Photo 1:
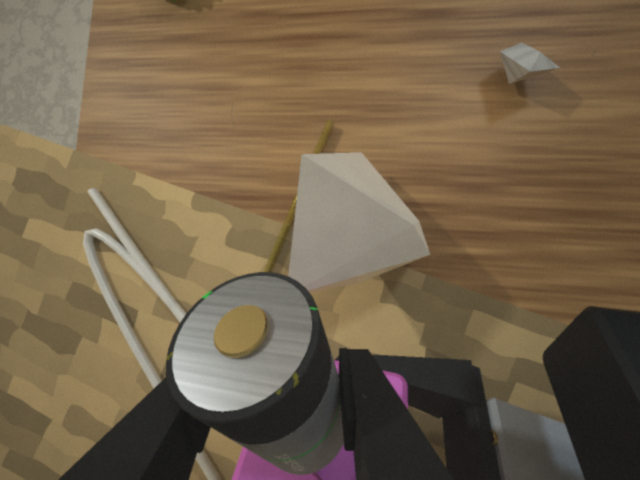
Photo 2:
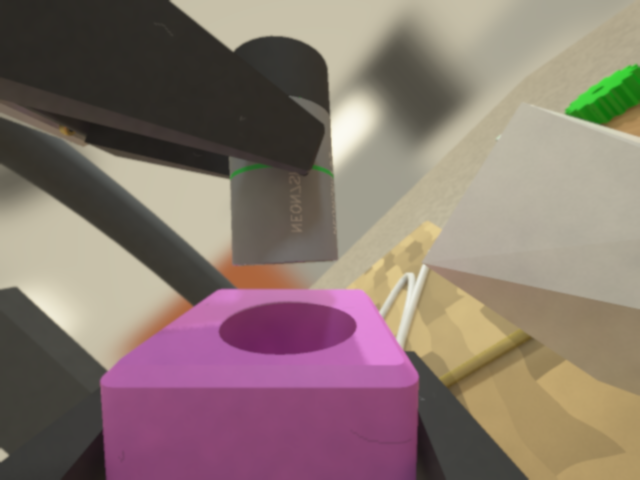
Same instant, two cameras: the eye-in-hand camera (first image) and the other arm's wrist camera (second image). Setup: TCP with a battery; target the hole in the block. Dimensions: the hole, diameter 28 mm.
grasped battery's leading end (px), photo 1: (304, 416)
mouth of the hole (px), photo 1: (345, 429)
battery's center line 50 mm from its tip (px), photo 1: (242, 331)
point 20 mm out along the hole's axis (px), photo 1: (350, 408)
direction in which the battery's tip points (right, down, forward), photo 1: [0.16, 0.71, 0.68]
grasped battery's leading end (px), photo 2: (286, 263)
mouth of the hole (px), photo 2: (289, 322)
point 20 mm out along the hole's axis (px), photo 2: (288, 227)
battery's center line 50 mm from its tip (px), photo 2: (278, 73)
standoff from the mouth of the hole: 10.5 mm
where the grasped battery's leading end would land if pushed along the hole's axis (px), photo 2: (286, 304)
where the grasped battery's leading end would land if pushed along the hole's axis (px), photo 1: (305, 426)

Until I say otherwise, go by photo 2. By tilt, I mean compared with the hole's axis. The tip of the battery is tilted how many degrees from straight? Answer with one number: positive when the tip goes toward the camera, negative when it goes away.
+9°

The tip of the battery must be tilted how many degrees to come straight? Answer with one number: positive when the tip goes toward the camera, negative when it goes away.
-9°

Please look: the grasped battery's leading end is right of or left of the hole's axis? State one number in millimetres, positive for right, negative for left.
-0.6

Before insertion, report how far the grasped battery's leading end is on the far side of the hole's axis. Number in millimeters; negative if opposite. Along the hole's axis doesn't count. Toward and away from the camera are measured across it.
12.5

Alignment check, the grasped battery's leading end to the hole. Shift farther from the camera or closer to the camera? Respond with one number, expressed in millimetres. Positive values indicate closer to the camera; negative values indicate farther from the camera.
12.5

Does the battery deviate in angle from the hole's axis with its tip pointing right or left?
right

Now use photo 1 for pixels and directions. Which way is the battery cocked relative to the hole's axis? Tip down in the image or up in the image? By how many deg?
up, 1 degree

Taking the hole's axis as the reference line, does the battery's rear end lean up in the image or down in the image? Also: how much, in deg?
down, 1 degree
